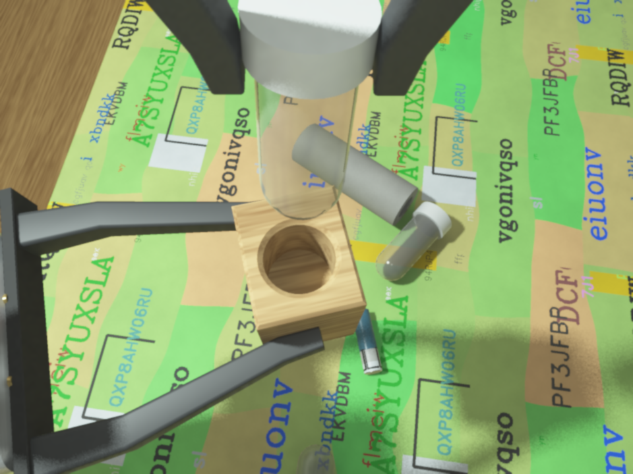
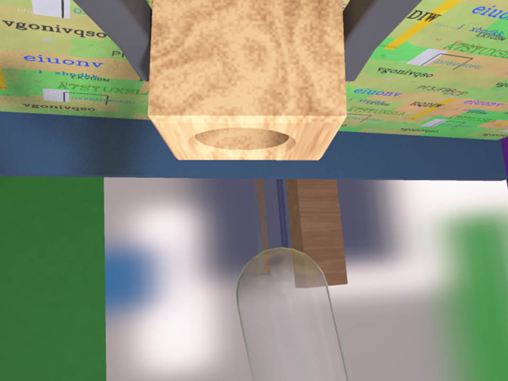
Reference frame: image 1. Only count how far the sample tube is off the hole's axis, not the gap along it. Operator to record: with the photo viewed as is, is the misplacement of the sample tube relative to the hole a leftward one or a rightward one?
Rightward
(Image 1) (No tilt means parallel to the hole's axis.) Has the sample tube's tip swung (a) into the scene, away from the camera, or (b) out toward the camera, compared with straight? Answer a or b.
b
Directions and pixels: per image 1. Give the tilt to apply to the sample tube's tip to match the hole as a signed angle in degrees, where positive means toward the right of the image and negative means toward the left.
+2°
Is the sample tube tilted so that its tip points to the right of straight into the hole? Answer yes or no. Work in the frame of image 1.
no
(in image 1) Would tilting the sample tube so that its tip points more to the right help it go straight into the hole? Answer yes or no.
yes
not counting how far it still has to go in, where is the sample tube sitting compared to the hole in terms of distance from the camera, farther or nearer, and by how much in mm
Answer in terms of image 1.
farther, 9 mm
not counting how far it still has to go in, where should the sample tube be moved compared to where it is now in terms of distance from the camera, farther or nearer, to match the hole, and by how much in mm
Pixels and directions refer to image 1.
nearer, 9 mm
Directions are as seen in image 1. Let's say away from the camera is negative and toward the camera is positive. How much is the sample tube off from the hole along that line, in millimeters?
-9 mm
